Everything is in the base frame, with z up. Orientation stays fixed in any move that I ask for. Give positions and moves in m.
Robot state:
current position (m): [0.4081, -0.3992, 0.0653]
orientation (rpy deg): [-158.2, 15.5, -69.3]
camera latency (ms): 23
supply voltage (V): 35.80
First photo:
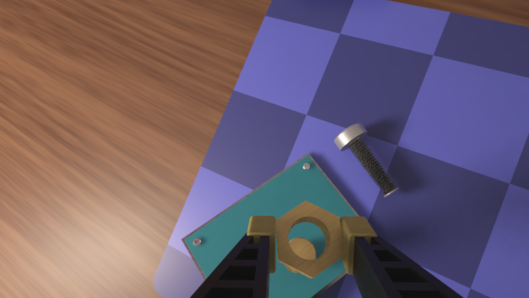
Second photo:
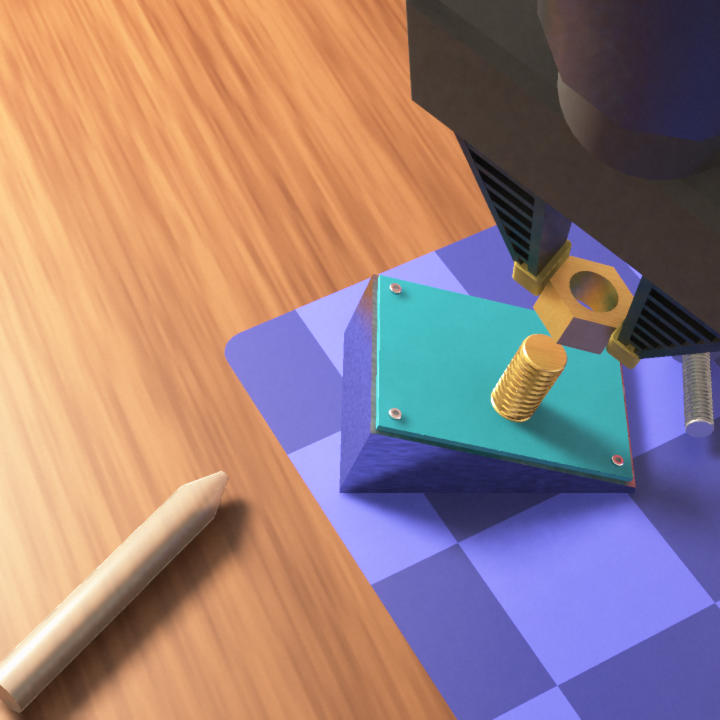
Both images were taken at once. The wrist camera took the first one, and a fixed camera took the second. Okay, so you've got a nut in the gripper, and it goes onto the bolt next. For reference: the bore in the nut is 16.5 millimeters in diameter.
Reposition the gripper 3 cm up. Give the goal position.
[0.4081, -0.3992, 0.0953]
